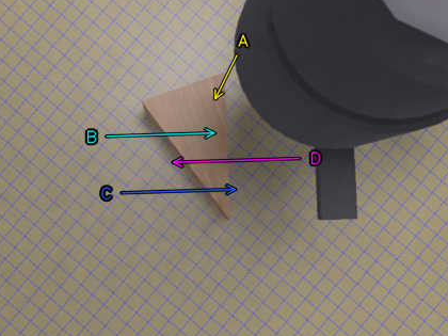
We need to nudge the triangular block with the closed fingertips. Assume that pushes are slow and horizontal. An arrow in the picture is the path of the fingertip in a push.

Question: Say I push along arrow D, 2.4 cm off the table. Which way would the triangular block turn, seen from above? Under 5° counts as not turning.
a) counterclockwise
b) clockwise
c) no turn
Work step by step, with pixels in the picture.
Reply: The push goes from [299, 158] to [173, 162].
In the picture, it goes mostly left.
The center of mass is at [197, 133].
The push's line passes below the center of mass.
Pushing left, below the center of mass, turns it clockwise.
Answer: b
